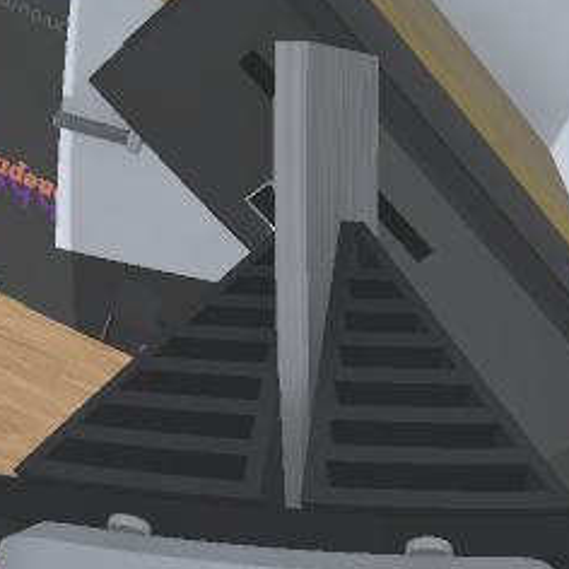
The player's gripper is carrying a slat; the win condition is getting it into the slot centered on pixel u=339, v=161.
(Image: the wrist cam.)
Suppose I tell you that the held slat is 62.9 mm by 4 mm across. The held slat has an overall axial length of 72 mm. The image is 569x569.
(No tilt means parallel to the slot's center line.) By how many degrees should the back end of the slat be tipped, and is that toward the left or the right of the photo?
8°, toward the right.

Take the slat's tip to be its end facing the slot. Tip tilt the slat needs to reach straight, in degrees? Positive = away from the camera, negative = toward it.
-18°

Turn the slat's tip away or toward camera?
toward

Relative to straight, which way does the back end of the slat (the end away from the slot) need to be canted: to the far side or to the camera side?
Far side

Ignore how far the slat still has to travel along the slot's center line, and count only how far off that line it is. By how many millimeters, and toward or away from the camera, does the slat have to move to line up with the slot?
1.7 mm toward the camera.

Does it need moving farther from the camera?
No.

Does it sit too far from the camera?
Yes.

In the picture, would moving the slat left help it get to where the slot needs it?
Yes

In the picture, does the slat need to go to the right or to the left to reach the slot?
It needs to go to the left.

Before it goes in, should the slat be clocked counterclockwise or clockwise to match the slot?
counterclockwise

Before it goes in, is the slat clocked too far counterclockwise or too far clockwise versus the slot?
clockwise
